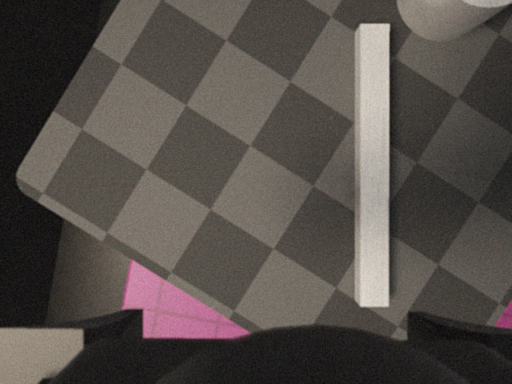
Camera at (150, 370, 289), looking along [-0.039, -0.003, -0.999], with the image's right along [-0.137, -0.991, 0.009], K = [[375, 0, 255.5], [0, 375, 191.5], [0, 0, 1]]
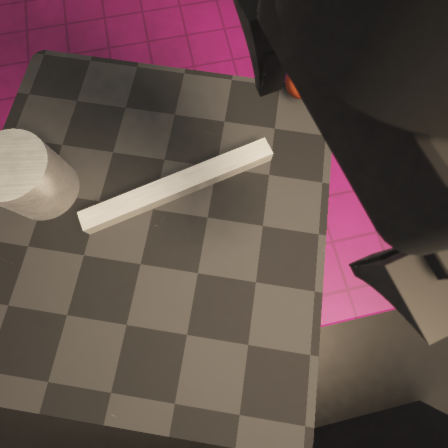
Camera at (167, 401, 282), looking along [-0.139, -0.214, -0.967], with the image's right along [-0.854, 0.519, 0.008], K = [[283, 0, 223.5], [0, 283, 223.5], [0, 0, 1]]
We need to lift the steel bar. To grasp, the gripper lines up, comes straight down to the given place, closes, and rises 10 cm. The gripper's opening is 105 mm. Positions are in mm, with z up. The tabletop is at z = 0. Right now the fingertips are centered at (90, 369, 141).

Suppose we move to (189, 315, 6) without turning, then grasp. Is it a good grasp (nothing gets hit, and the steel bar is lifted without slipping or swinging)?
No

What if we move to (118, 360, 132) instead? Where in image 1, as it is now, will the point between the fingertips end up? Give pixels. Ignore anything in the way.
(285, 250)

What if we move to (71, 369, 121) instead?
(278, 350)

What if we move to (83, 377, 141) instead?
(256, 345)

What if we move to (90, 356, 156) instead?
(314, 338)

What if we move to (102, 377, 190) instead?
(252, 358)

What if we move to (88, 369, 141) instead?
(276, 331)

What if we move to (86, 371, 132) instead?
(270, 328)

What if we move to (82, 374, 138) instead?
(266, 344)
